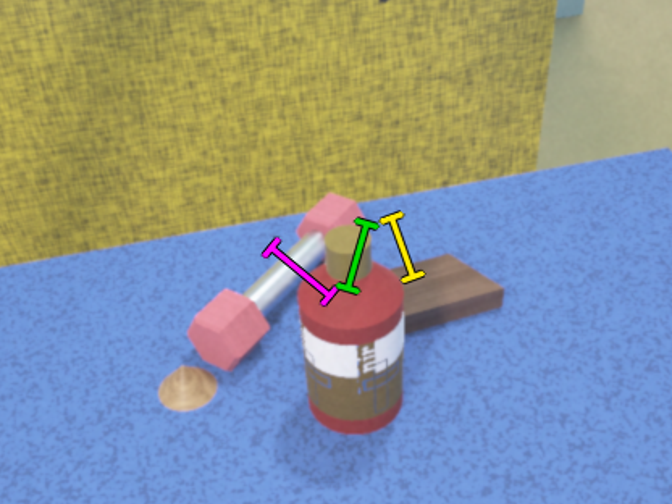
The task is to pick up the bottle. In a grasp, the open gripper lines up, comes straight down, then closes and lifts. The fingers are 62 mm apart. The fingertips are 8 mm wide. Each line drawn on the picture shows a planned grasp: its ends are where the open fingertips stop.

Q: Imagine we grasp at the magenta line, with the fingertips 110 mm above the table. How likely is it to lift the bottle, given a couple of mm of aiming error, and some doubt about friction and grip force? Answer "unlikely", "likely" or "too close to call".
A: unlikely
